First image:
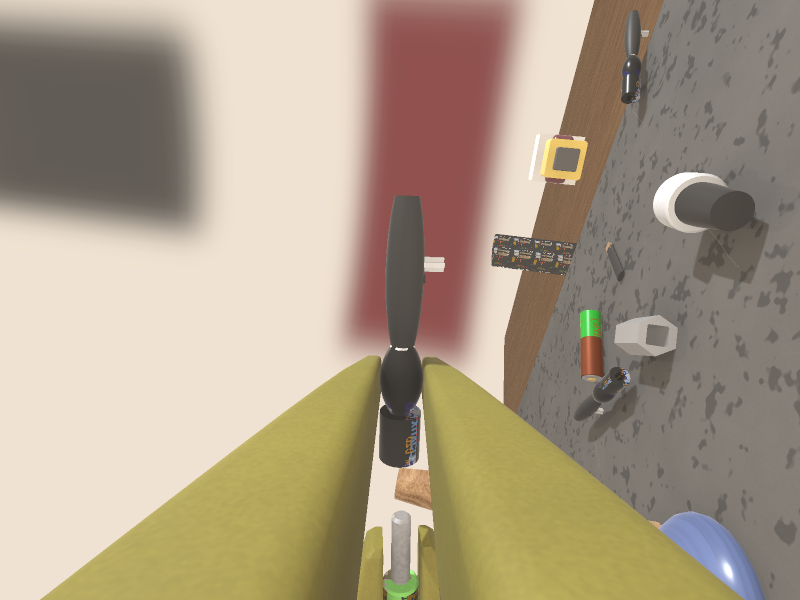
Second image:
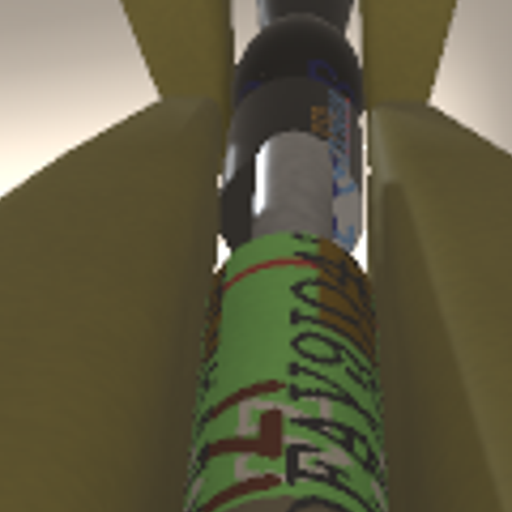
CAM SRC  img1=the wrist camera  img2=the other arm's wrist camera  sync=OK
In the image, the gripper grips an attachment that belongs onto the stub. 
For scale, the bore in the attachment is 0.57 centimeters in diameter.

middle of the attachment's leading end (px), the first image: (398, 456)
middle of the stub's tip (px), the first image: (401, 515)
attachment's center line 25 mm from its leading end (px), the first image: (401, 374)
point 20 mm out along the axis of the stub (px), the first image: (402, 446)
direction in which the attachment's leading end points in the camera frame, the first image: [-0.03, 0.98, 0.19]
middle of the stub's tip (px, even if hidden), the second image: (294, 160)
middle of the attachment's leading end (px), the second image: (291, 218)
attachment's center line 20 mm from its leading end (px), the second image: (297, 110)
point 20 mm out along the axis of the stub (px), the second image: (297, 55)
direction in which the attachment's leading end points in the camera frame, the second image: [-0.02, 0.28, -0.96]
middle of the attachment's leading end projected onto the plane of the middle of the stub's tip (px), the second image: (289, 289)
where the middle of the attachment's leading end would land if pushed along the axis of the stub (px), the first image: (398, 491)

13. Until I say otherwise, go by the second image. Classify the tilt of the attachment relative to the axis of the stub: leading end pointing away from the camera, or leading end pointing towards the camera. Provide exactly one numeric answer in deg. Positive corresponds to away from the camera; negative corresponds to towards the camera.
+1.0

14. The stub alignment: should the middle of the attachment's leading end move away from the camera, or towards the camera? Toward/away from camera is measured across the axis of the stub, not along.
towards

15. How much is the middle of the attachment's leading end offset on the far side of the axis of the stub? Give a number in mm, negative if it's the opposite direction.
+10.1

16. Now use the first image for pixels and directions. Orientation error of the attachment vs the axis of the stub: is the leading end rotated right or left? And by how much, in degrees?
1.0° left
